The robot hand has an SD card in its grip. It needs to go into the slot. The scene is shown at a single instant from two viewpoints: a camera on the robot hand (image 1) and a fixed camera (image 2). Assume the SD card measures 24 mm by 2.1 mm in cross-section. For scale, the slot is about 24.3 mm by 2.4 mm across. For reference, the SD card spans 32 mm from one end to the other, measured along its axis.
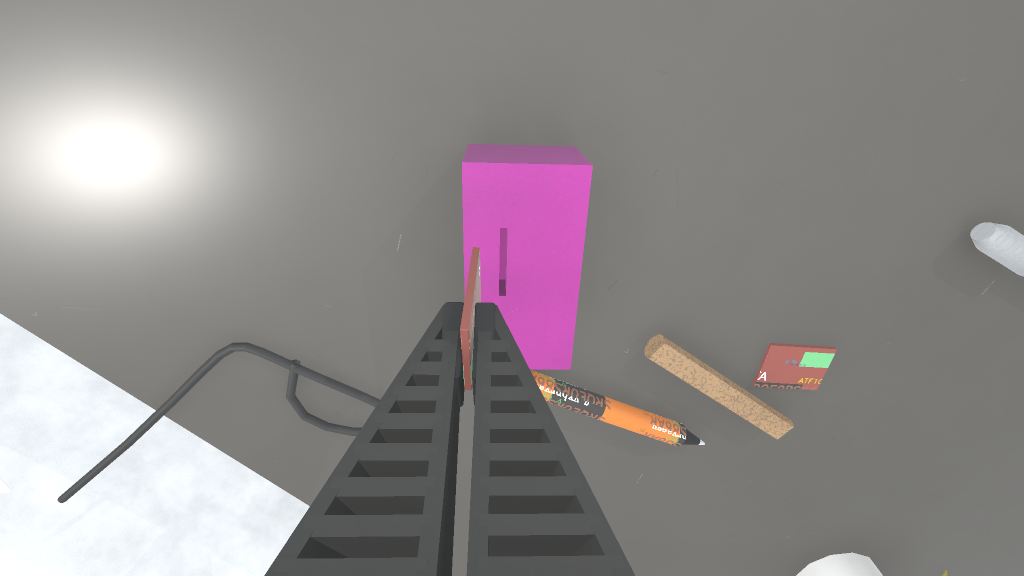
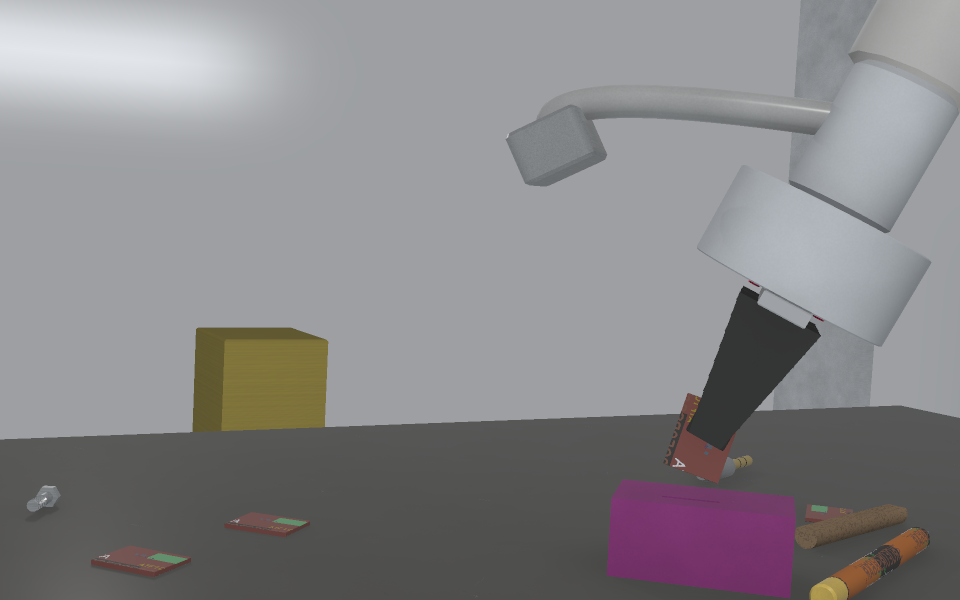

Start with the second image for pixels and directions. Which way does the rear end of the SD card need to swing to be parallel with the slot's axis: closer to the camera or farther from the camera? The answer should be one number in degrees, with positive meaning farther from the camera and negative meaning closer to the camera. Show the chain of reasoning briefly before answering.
If it were straight, the SD card would be seen about 78° from end-on
It's seen about 75° from end-on
Its rear end leans 78 - 75 = 3° closer to the camera, so its leading end points farther from the camera
Answer: 3
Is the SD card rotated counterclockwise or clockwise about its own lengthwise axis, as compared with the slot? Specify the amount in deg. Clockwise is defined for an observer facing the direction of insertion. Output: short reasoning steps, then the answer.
Across its leading end, its midline runs from (663,463) to (717,483)
Matched to the slot, that would run from (663,463) to (717,483)
So it's rolled about 0°
Answer: 0 degrees
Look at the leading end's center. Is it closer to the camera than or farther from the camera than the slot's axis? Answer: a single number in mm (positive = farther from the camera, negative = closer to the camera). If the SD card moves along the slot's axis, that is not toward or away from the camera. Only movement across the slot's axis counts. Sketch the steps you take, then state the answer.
The second image: leading end at (690,473), slot at (690,499)
The first image: leading end at (477,278), slot at (503,263)
Let g be the gap along the axis, d the offset away from the second image's camera, and s the offset to the right in the second image
s ≈ -0.9 mm
In the second image it looks 10.8 mm out along the axis: 0.97 g + 0.22 d = 10.8
In the first image it looks -8.0 mm across the axis (right is positive): 1.0 d + 0.01 s = -8.0
Solving: g = 12.9 mm, d = -8.0 mm
Answer: -8.0
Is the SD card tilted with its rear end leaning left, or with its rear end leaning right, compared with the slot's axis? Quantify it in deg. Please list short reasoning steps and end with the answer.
Leading end at (690,473)
10 mm back along its center line: (698,451)
If it were straight, that would be at (691,449)
The difference has a component of 6.3 px right
At about 2.43 px/mm, that's 6.3 / 2.43 = 2.6 mm
Its rear end leans asin(2.6 / 10) = 15° that way, so its leading end points left
Answer: right, 15 degrees
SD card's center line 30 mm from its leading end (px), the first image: (467,356)
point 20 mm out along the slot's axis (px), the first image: (503,290)
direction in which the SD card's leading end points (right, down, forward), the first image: [0.03, -0.67, 0.74]
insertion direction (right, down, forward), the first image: [-0.03, -0.45, 0.89]
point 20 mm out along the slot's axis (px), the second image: (693,453)
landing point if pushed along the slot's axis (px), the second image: (688,503)
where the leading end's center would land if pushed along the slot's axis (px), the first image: (478,261)
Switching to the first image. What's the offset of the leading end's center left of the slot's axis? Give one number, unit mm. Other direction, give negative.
8.0
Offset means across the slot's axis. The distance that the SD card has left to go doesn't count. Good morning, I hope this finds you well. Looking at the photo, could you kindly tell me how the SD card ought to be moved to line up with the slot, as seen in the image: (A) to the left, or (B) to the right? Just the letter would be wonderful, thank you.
B
